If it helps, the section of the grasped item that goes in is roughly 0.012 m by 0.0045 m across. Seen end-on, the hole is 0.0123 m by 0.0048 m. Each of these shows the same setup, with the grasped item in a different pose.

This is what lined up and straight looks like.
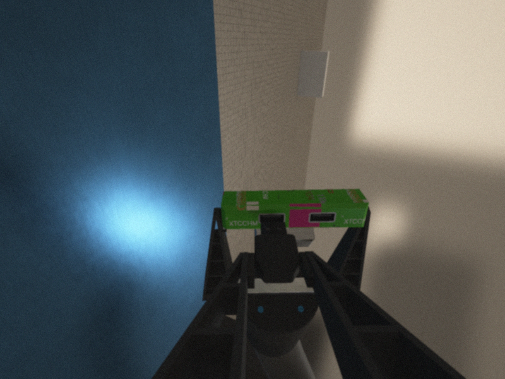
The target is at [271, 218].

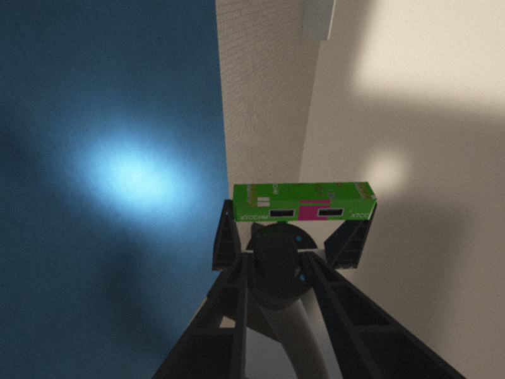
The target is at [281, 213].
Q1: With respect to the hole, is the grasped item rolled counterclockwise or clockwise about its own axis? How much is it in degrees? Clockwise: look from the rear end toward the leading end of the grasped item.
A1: 0°

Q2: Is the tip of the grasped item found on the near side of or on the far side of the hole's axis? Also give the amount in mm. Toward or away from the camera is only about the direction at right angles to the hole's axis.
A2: 0 mm
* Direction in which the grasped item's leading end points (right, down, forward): [-0.06, -0.34, 0.94]

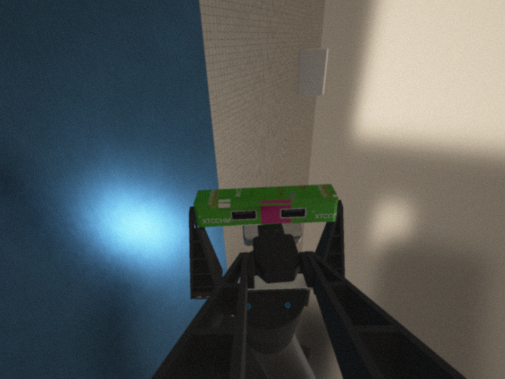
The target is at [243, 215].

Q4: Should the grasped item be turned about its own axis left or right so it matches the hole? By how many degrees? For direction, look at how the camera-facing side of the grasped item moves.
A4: 0°

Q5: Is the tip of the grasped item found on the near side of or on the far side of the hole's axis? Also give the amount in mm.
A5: 1 mm to the far side
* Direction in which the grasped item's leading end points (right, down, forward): [-0.06, -0.44, 0.90]

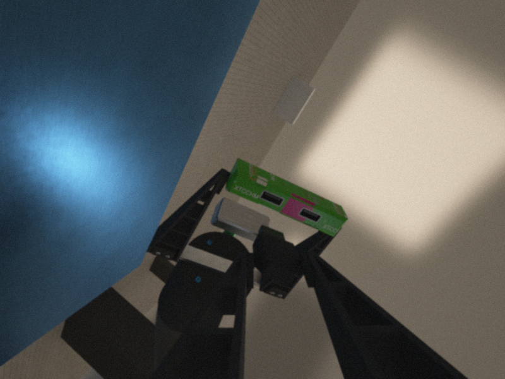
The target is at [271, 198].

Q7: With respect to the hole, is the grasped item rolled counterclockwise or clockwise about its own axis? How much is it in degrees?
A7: 2° counterclockwise

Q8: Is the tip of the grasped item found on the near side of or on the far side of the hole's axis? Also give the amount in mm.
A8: 5 mm to the far side
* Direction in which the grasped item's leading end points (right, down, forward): [-0.04, -0.34, 0.94]

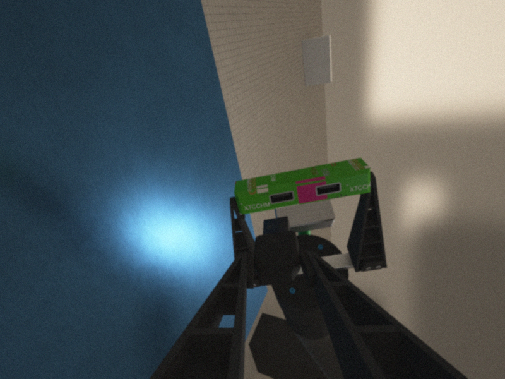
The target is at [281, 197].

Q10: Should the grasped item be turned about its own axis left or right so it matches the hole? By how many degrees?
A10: 4° right
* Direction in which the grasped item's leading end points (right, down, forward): [0.07, -0.59, 0.80]

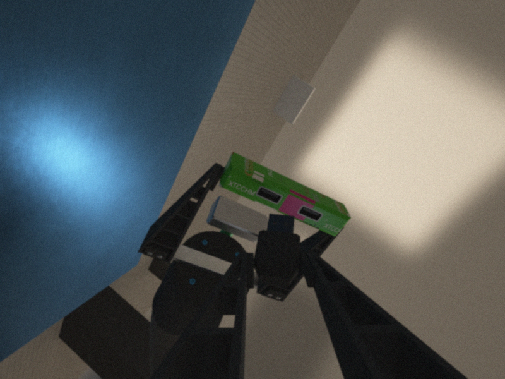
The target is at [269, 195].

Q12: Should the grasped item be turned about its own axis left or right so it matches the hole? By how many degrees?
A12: 28° right

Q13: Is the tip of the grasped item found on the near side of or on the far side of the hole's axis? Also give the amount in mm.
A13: 4 mm to the far side
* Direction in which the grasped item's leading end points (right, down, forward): [0.17, -0.68, 0.72]

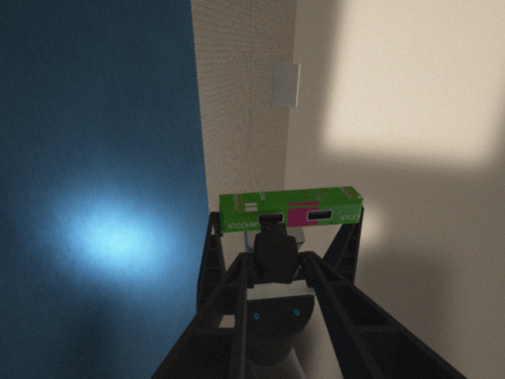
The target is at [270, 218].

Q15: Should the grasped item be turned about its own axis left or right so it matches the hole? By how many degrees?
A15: 9° left

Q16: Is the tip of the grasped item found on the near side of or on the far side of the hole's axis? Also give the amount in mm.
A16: 0 mm
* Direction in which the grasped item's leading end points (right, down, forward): [0.00, -0.49, 0.87]
